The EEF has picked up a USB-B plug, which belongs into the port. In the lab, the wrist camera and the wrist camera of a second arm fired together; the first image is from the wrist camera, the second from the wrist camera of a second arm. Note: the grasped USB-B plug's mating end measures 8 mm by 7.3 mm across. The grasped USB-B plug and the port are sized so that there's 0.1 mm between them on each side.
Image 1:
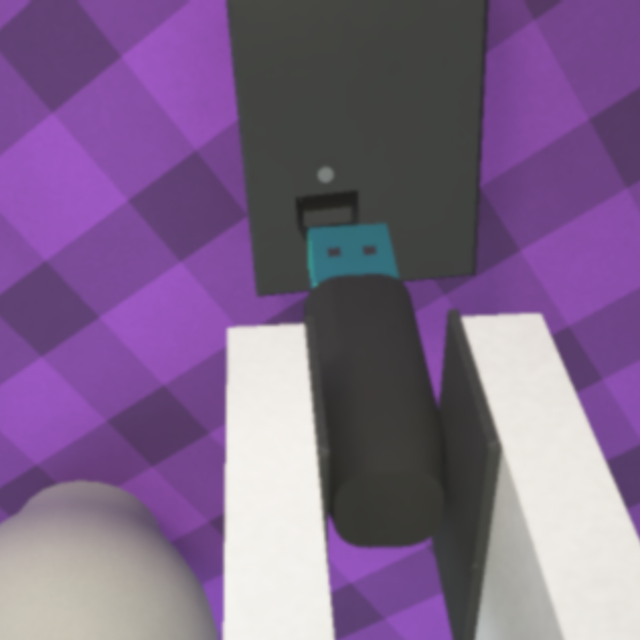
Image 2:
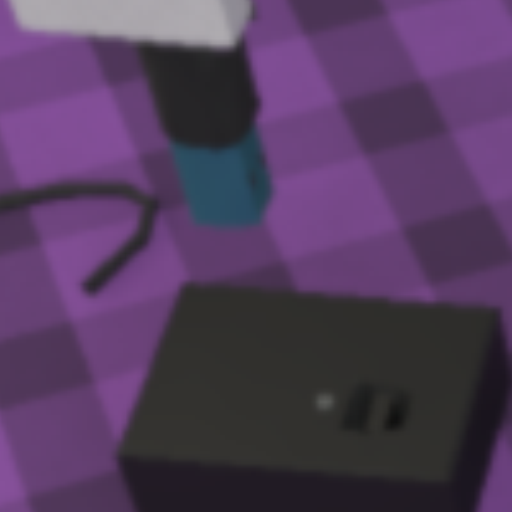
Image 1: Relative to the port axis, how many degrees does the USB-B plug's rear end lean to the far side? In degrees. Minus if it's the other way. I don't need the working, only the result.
0

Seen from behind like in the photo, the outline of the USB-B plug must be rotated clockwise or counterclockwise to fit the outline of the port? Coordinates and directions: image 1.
counterclockwise

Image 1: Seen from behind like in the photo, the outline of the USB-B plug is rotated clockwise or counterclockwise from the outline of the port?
clockwise

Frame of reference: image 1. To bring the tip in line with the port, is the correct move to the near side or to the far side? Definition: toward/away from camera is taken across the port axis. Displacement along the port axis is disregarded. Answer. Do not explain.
far side

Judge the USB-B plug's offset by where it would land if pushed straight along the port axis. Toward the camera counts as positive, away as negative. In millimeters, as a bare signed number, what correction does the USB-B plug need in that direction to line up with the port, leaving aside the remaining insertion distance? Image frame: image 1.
-10.9

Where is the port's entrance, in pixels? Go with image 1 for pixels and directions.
(328, 219)

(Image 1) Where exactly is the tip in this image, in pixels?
(346, 256)

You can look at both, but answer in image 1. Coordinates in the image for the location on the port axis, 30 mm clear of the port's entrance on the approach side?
(345, 342)

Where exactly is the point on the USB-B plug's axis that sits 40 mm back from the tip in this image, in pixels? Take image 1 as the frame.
(387, 505)

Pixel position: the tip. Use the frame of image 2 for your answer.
(236, 206)

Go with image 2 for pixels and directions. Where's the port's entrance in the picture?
(377, 408)

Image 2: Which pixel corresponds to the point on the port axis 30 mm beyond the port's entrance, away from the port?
(331, 217)

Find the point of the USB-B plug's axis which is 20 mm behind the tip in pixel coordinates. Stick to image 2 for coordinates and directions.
(195, 59)

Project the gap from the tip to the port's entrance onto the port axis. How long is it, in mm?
30.1 mm

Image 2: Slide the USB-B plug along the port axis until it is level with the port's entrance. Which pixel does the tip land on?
(290, 398)

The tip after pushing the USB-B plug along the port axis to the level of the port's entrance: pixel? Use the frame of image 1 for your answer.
(327, 140)
